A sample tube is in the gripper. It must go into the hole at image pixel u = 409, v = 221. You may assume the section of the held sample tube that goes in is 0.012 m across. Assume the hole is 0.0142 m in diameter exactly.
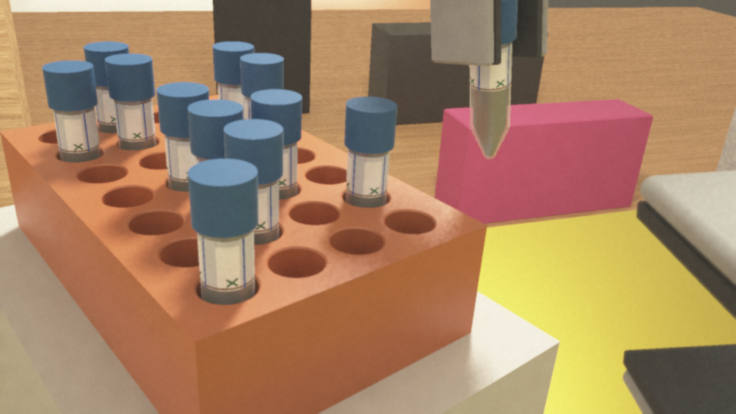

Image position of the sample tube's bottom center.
[489, 156]

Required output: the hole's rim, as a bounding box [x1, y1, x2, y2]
[384, 209, 435, 233]

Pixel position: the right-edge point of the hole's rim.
[435, 224]

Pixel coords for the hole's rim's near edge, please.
[407, 233]

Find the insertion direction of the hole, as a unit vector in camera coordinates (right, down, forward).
[-0.05, 0.89, 0.44]

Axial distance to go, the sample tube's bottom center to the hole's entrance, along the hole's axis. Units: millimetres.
7.3 mm

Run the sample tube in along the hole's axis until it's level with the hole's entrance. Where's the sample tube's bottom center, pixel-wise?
[486, 177]

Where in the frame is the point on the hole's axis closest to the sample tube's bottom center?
[412, 197]

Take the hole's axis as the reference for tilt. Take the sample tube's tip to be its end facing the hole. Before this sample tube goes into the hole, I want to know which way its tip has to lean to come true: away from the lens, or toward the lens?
Toward the lens

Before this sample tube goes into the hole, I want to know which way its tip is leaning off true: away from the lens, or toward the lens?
Away from the lens

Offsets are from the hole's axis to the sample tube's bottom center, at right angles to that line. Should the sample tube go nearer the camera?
Yes

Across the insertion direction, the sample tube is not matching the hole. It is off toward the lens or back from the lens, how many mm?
Back from the lens, 36.7 mm.

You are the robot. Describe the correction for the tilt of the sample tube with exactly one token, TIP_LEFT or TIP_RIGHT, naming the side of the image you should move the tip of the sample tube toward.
TIP_LEFT
